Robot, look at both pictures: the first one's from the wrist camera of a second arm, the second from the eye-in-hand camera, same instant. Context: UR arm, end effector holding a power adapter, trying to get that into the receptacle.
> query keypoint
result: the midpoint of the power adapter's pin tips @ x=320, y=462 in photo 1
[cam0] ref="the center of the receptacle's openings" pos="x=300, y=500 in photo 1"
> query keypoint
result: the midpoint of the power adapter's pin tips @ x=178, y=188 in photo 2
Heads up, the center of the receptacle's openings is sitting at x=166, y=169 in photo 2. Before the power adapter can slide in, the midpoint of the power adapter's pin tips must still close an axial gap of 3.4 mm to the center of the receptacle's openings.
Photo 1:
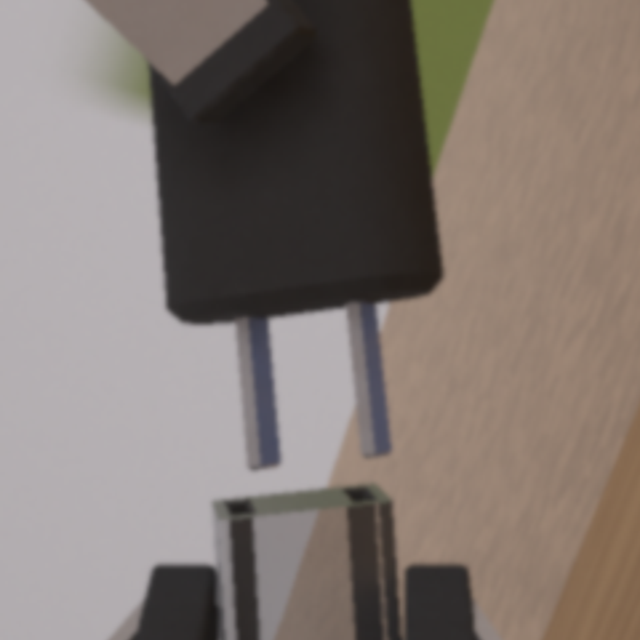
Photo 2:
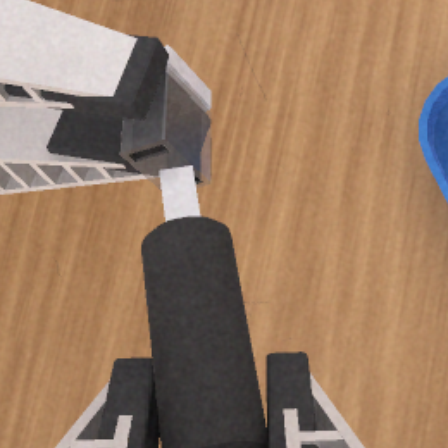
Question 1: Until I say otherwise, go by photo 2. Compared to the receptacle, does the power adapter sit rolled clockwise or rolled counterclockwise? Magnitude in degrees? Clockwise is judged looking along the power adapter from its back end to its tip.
27 degrees clockwise
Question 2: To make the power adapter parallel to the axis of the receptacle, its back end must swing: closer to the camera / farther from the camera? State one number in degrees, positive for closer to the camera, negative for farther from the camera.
-6
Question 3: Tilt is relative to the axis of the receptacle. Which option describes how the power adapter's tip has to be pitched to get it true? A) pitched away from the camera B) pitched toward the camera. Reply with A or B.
B
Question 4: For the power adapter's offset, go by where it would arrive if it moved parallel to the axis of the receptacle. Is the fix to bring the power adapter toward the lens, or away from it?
Toward the lens, 2 mm.
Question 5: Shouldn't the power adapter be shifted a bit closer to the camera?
Yes
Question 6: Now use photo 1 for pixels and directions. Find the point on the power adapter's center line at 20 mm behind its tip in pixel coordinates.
x=302, y=275
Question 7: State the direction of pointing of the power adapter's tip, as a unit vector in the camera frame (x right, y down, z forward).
[0.11, 0.97, -0.24]
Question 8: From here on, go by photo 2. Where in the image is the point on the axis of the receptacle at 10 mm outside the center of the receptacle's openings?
x=164, y=214
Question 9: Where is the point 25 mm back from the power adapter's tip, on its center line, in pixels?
x=194, y=303
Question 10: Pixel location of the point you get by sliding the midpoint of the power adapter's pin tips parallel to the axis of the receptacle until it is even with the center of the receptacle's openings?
x=178, y=173
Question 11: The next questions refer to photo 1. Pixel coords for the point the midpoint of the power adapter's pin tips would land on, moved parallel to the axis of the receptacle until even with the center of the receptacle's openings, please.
x=322, y=495
